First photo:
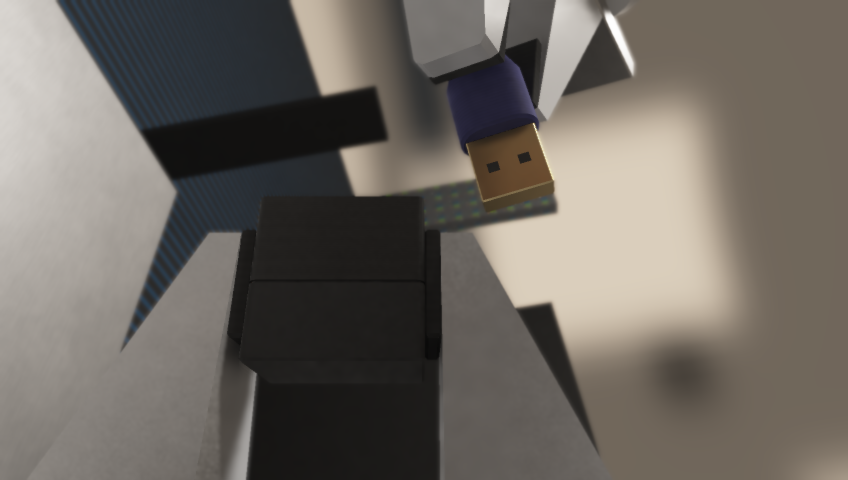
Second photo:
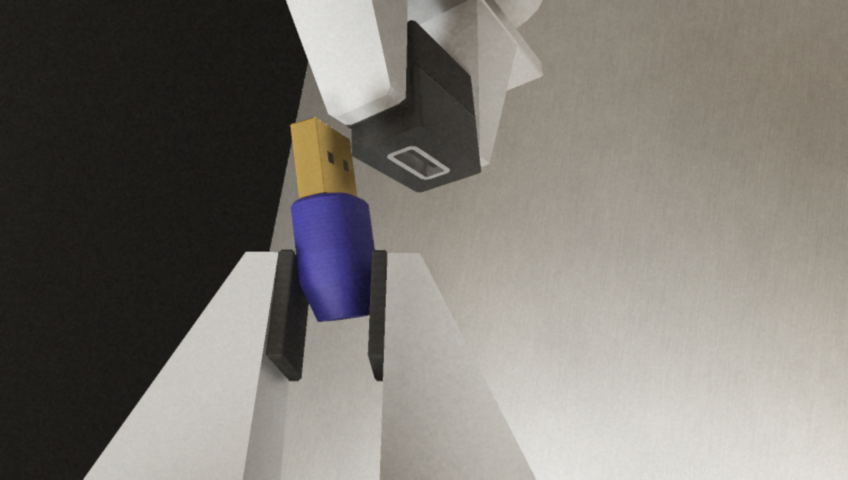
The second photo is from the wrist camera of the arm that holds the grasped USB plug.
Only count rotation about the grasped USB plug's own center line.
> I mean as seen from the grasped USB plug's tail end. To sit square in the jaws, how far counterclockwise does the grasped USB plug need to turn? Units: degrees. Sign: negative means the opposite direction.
-19
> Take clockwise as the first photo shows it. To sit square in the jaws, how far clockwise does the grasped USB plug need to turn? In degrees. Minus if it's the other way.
-19
